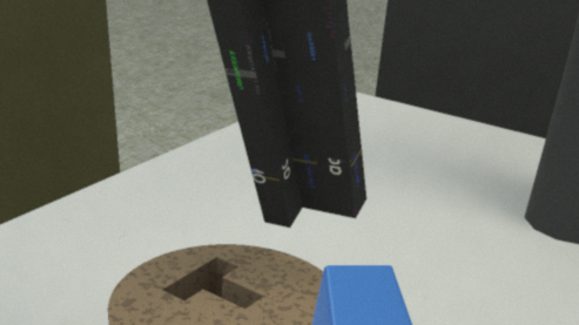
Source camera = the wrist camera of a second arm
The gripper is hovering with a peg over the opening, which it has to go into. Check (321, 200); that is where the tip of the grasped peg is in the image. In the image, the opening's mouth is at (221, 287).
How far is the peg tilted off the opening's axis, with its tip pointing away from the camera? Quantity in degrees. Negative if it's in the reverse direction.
17.7

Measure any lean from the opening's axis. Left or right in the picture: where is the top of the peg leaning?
Left

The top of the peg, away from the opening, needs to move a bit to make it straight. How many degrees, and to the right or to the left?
12.2° to the right

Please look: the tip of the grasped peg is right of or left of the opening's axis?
Right

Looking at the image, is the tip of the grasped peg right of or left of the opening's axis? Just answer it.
Right

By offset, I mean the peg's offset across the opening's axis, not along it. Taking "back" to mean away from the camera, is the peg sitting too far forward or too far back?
too far back

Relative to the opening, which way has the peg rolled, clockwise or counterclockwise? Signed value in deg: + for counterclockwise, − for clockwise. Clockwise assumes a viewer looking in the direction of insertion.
9.3

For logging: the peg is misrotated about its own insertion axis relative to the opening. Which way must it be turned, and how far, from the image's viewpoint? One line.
clockwise 9.3 degrees
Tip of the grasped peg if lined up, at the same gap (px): (222, 209)
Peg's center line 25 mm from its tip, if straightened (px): (328, 124)
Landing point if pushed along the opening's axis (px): (313, 277)
